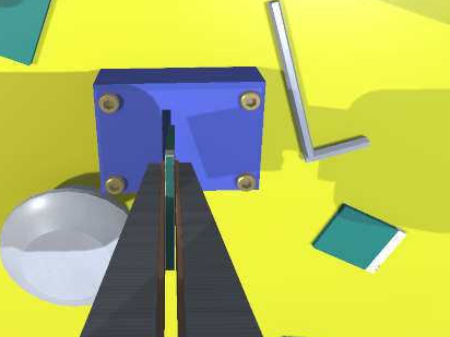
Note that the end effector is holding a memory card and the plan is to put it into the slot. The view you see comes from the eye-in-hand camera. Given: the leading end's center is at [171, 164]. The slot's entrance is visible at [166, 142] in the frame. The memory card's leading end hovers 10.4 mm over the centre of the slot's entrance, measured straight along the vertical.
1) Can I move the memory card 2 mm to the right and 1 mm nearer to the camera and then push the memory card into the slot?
No. That move goes the wrong way. Tilt the memory card's tail end 20° further from the camera, pivoting on its leading end. Shift the memory card 2 mm to the left and 1 mm nearer to the camera. Then slide it straight in.
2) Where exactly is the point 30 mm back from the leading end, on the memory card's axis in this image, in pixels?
[169, 208]
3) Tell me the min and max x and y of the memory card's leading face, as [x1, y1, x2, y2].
[168, 124, 175, 204]
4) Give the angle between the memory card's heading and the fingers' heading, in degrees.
20°
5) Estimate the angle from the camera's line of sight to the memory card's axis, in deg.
18°
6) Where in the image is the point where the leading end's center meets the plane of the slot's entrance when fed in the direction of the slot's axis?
[171, 144]
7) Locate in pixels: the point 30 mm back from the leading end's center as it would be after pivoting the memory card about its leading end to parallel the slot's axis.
[172, 252]
